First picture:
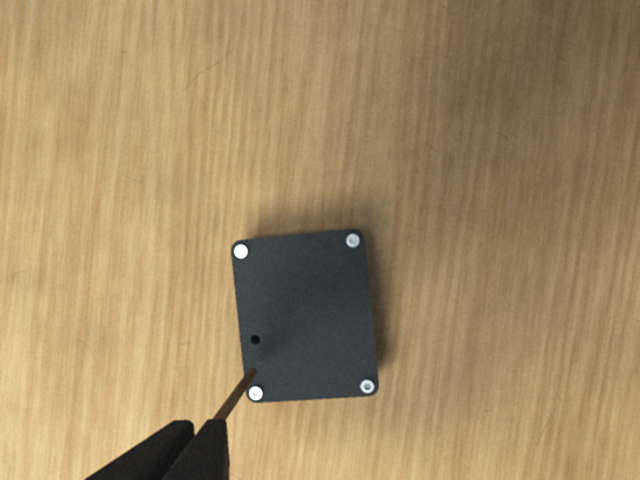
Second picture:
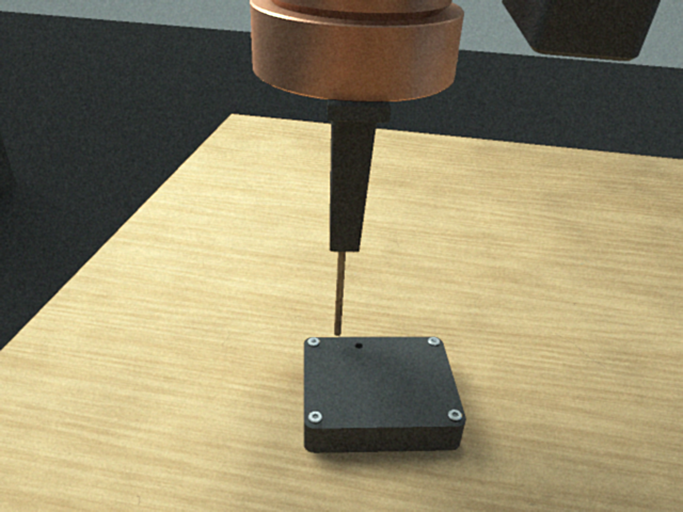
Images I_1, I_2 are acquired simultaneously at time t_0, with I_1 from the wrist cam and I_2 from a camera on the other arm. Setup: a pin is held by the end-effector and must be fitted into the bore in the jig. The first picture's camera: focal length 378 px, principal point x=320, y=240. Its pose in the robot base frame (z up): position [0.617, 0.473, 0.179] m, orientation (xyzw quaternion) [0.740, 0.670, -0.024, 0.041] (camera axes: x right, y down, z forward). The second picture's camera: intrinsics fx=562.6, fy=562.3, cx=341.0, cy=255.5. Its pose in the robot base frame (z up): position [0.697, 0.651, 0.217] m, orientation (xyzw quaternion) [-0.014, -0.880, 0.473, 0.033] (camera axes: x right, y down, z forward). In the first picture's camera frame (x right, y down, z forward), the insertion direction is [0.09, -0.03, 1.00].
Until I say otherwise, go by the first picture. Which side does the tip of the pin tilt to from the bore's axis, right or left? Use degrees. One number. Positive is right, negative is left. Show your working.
Tip at x=252, y=371
30 mm back along its center line: x=231, y=402
If it were straight, that would be at x=231, y=402
The difference has a component of 0.3 px right
At about 2.62 px/mm, that's 0.3 / 2.62 = 0.1 mm
Its rear end leans asin(0.1 / 30) = 0° that way
Answer: 0
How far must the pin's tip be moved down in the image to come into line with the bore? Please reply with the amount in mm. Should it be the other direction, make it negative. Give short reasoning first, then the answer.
Tip at x=252, y=371, bore at x=255, y=339
Gap along the axis ≈ 8.7 mm
Pushed straight in, it lands at x=257, y=364
Its miss has a component of 25.3 px down in the image
Scale that way ≈ 2.09 px/mm
Offset = 25.3 / 2.09 = 12.1 mm
Answer: -12.1
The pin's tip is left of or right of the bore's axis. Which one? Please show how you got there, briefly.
Tip at x=252, y=371, bore at x=255, y=339
Gap along the axis ≈ 8.7 mm
Pushed straight in, it lands at x=257, y=364
Its miss has a component of 2.1 px right
Scale that way ≈ 2.07 px/mm
Offset = 2.1 / 2.07 = 1.0 mm
Answer: Right
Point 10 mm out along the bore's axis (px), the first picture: x=249, y=346
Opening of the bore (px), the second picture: x=358, y=345
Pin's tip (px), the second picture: x=337, y=333
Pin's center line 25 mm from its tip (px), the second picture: x=339, y=297
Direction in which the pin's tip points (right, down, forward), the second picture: [-0.04, 0.83, 0.55]
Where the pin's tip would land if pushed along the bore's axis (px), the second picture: x=336, y=345
